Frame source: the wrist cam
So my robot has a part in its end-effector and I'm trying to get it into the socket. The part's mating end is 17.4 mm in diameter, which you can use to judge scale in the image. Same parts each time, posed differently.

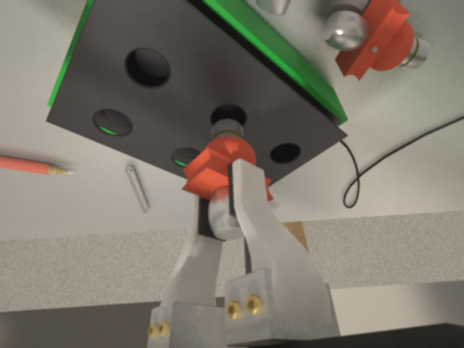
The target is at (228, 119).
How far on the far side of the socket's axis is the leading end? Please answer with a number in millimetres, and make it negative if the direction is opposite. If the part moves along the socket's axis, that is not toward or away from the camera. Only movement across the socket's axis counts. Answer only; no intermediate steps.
+2.1

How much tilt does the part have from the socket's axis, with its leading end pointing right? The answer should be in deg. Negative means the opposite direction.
+1

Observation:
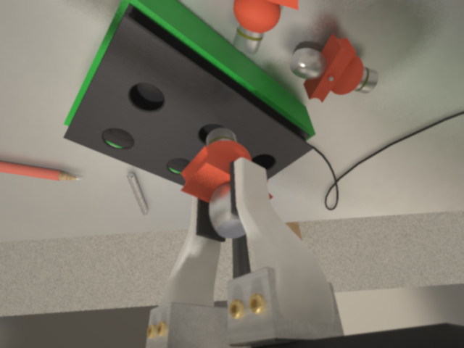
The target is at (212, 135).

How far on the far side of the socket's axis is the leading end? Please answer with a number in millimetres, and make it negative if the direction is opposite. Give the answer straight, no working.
-20.3

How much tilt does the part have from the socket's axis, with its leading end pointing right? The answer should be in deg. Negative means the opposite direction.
-3

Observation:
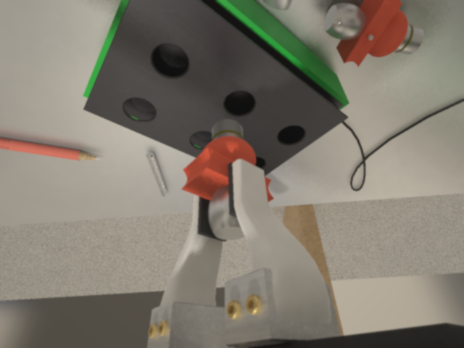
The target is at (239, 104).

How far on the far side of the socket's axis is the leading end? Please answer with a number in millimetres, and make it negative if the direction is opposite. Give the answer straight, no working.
-6.8

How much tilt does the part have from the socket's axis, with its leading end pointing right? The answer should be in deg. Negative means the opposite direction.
0
